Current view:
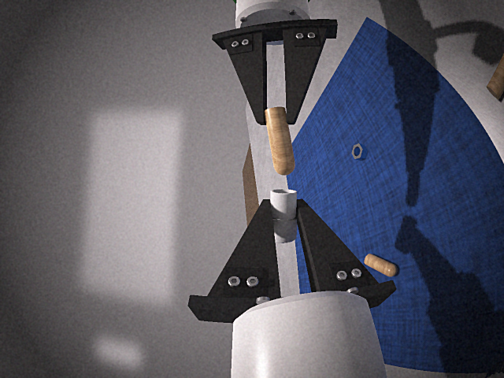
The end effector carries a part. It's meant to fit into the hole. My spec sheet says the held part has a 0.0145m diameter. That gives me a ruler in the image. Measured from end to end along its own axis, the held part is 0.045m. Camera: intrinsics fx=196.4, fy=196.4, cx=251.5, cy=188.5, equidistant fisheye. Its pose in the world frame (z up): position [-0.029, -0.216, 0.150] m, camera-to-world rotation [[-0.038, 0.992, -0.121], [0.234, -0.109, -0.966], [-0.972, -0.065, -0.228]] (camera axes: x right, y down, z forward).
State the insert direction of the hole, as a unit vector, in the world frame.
[0.96, -0.27, -0.10]
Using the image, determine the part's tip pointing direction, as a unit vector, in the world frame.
[0.95, -0.17, -0.25]
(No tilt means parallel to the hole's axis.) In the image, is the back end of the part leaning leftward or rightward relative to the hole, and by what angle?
Leftward, 10°
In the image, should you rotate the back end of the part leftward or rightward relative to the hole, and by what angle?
Rightward, 10°
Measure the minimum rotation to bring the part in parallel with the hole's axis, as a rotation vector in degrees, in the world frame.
[-3, -8, -5]
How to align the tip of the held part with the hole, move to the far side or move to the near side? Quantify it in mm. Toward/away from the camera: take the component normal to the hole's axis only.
Can't tell exactly from this view: probably between 11.0 mm to the near side and 5.0 mm to the far side. A closer look or another angle would help.
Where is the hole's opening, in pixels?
(283, 191)
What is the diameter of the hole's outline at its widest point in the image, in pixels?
22 px
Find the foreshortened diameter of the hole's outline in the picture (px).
4 px
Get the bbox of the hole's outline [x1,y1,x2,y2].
[272, 189, 294, 193]
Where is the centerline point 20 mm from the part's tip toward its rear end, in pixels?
(281, 145)
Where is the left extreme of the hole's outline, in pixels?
(272, 190)
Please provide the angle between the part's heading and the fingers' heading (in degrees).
10 degrees
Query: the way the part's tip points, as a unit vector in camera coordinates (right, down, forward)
[0.17, 0.98, 0.11]
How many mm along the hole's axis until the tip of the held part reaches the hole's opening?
10.4 mm
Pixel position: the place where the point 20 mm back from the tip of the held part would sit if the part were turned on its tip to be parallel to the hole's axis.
(286, 145)
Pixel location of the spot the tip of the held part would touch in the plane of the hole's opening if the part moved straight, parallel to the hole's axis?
(285, 190)
